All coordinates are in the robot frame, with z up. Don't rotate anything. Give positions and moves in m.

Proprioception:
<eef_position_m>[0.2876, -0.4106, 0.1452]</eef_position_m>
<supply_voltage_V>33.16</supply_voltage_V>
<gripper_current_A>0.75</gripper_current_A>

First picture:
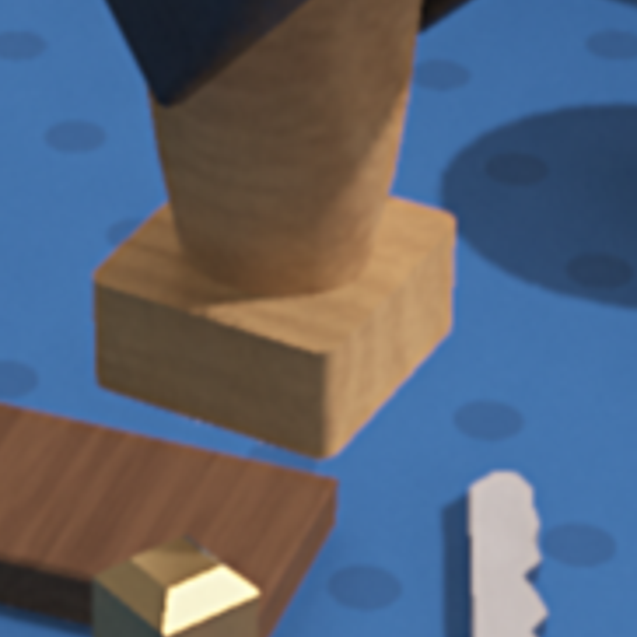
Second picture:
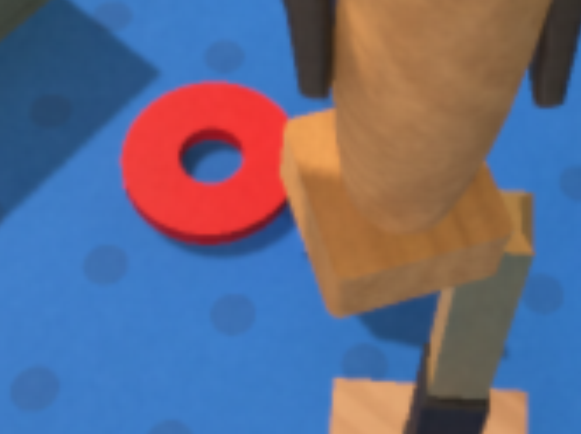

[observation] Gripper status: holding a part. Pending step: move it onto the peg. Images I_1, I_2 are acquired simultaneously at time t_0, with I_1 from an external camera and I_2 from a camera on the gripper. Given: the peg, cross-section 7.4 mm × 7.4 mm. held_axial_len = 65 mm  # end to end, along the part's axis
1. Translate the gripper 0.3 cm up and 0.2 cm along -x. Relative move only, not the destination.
[-0.0020, 0.0000, 0.0030]
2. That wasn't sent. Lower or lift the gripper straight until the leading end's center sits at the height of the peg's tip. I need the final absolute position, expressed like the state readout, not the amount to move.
[0.2876, -0.4106, 0.1378]
